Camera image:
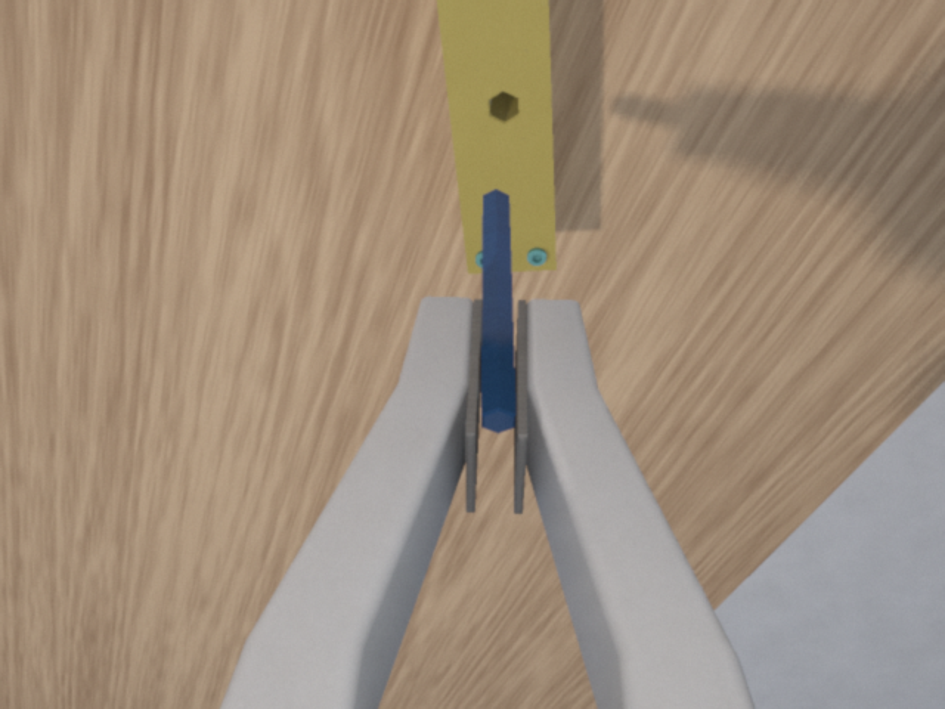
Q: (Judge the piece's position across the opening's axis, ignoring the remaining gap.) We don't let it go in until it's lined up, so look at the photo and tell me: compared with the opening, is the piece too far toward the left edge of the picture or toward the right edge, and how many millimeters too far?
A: Toward the left edge, 1 mm
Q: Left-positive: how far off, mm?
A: 1 mm
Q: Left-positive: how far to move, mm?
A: -1 mm
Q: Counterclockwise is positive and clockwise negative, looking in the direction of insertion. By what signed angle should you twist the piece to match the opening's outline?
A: +5°
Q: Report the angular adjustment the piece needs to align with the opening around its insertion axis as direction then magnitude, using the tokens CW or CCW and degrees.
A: CCW 5
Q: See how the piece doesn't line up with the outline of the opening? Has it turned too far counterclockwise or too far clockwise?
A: clockwise
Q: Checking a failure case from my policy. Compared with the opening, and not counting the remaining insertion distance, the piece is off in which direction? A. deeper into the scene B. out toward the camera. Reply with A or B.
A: A
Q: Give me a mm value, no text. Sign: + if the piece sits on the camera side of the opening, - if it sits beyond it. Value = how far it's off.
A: -8
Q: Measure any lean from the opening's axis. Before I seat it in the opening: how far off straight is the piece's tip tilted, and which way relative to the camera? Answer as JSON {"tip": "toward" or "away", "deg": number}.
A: {"tip": "toward", "deg": 3}
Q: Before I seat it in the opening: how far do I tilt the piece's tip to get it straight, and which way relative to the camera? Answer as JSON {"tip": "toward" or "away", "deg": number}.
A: {"tip": "away", "deg": 3}
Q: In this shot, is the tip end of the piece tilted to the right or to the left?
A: It's tilted to the left.
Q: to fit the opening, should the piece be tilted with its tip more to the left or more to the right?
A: right
